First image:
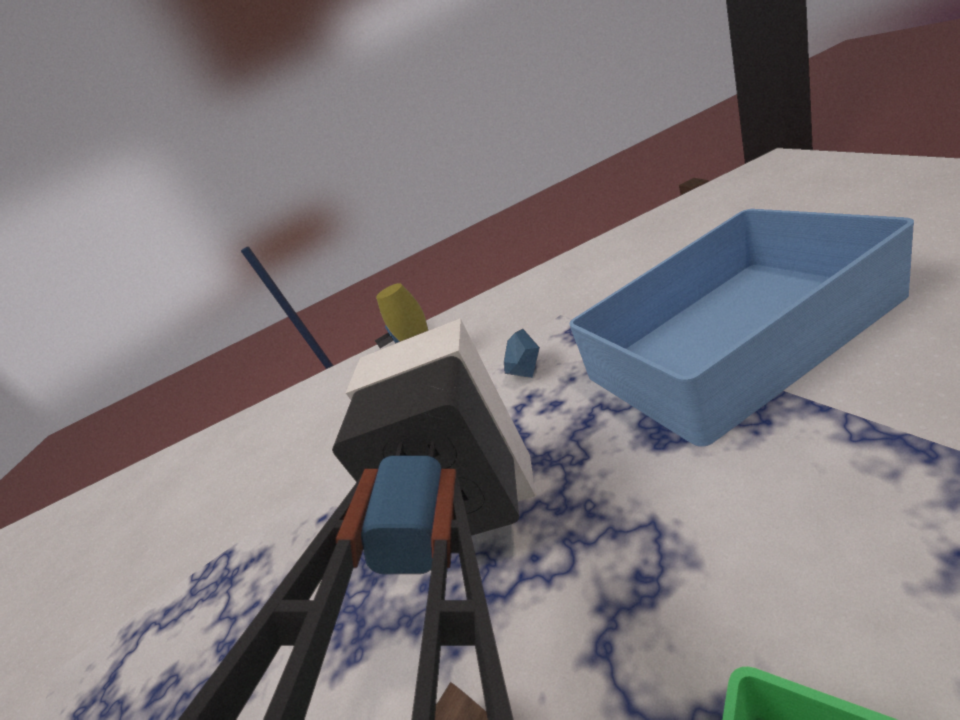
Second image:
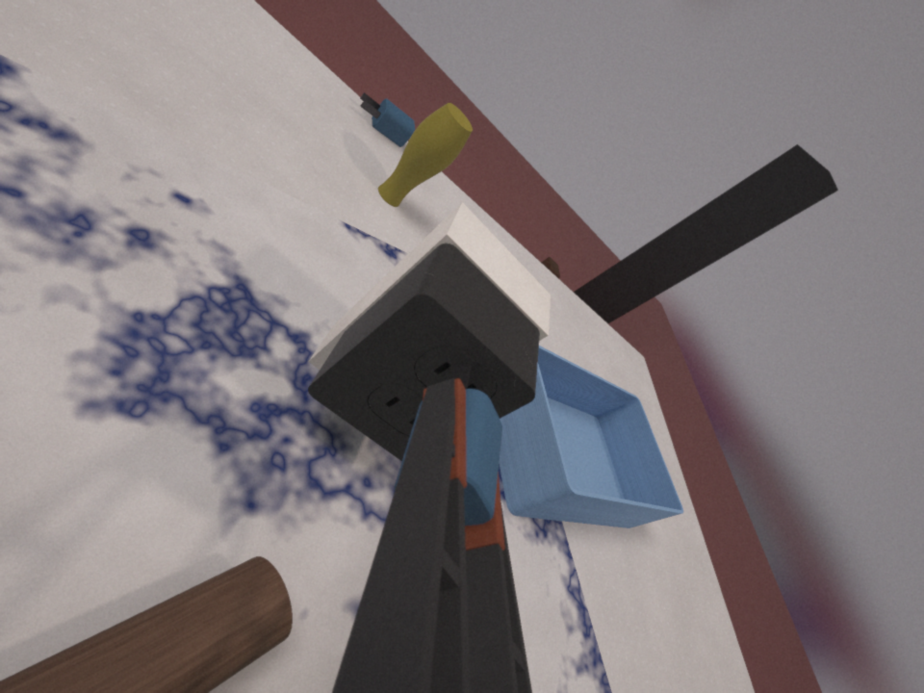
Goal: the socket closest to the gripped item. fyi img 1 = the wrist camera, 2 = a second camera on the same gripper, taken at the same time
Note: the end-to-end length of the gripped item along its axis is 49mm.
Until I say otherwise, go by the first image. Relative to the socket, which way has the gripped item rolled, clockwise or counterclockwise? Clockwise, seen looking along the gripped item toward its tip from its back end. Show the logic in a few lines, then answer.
Across its tip, its midline runs from x=399, y=447 to x=435, y=447
Matched to the socket, that would run from x=401, y=452 to x=433, y=441
So it's rolled about 23° clockwise
Answer: Clockwise
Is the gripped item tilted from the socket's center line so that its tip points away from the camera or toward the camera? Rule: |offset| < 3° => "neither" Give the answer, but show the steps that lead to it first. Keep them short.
If it were straight, the gripped item would be seen about 43° from end-on
It's seen about 41° from end-on
Its back end leans 43 - 41 = 2° toward the camera, so its tip points away from the camera
Answer: neither
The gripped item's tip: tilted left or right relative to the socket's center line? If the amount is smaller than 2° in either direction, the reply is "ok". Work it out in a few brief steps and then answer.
Tip at x=417, y=447
30 mm back along its center line: x=407, y=504
If it were straight, that would be at x=407, y=506
The difference has a component of 1.0 px left
At about 2.91 px/mm, that's 1.0 / 2.91 = 0.3 mm
Its back end leans asin(0.3 / 30) = 1° that way, so its tip points right
Answer: ok
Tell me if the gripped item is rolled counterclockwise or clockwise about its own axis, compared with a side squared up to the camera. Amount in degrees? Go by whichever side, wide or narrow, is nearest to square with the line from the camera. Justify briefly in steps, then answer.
Across its tip, its midline runs from x=399, y=447 to x=435, y=447
Square to the camera, that would run from x=399, y=444 to x=434, y=449
So it's rolled about 12° counterclockwise
Answer: Counterclockwise, 12°
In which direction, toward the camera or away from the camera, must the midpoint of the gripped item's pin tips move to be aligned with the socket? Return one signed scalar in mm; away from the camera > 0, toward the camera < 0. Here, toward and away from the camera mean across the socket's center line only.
5.7
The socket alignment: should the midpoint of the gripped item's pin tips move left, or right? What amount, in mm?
Right, 1.5 mm
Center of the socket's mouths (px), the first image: x=419, y=454
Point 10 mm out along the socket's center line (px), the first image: x=417, y=472
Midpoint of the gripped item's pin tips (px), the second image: x=469, y=379
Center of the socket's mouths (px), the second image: x=455, y=379
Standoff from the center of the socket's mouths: 1.9 mm
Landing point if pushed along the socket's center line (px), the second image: x=469, y=375
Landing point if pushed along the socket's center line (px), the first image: x=418, y=444
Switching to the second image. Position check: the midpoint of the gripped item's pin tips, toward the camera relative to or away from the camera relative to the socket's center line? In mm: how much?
Toward, 3.5 mm
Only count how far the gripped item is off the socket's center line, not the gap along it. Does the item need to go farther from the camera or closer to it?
Farther from the camera, by 3.5 mm.
